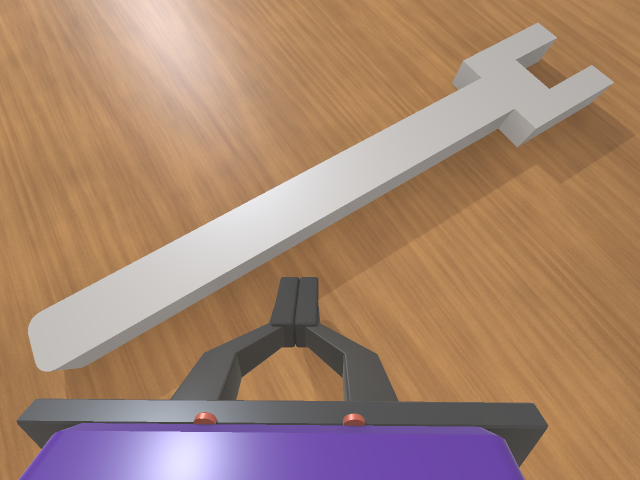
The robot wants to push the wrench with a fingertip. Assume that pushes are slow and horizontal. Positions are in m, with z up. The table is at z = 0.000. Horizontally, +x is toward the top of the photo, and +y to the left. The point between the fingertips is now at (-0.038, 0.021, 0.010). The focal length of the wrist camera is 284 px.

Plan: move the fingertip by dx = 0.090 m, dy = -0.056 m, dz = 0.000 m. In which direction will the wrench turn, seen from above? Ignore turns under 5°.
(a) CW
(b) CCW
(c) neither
c

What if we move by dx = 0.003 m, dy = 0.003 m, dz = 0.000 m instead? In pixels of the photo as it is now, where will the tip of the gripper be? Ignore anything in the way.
(293, 281)
